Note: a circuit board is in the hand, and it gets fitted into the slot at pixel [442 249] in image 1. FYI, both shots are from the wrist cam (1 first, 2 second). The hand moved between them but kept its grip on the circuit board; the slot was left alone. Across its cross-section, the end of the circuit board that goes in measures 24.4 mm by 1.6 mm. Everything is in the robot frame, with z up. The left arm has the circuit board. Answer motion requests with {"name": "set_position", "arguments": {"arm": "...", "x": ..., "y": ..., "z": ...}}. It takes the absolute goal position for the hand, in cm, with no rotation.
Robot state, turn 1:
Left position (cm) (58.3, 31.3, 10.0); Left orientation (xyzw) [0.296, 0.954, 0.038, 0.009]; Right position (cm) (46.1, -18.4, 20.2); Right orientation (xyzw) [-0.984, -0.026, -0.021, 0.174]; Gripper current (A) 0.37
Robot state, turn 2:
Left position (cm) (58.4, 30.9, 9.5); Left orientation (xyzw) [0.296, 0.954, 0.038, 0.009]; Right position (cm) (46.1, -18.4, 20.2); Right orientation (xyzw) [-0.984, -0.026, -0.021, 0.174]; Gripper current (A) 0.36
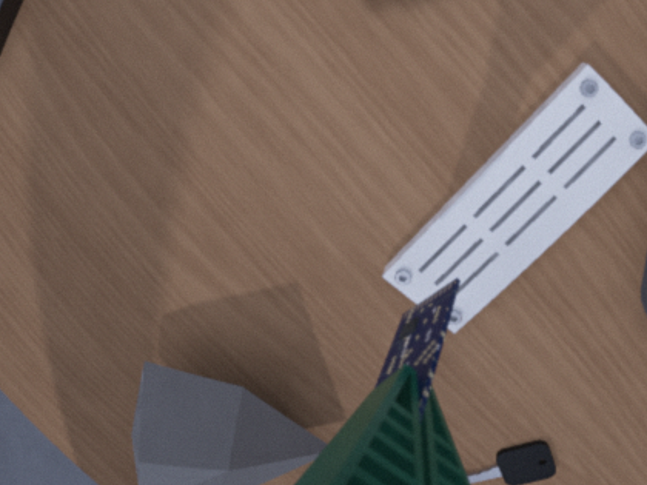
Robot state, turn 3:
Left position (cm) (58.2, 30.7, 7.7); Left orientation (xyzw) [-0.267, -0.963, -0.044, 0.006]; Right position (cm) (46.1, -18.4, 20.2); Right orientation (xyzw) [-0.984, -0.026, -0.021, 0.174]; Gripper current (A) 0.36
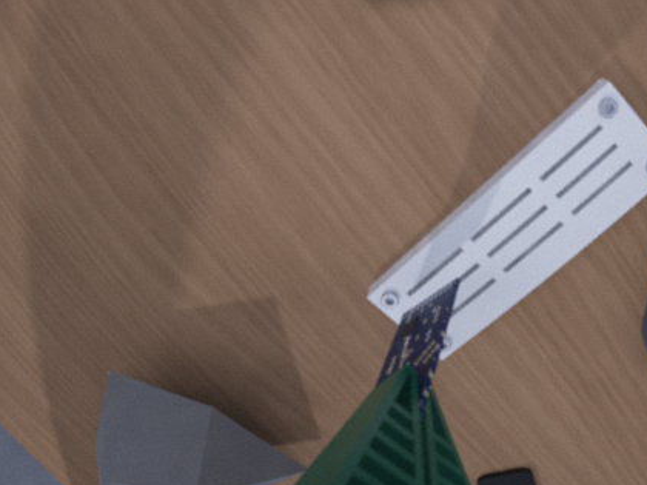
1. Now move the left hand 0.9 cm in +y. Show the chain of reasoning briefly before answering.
Now at (58.2, 30.7, 7.7)
Move by (0.0, 0.9, 0.0)
x: 58.2 + 0.0 = 58.2
y: 30.7 + 0.9 = 31.6
z: 7.7 + 0.0 = 7.7
Answer: {"name": "set_position", "arguments": {"arm": "left", "x": 58.2, "y": 31.6, "z": 7.7}}
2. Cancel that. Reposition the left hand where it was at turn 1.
{"name": "set_position", "arguments": {"arm": "left", "x": 58.3, "y": 31.3, "z": 10.0}}
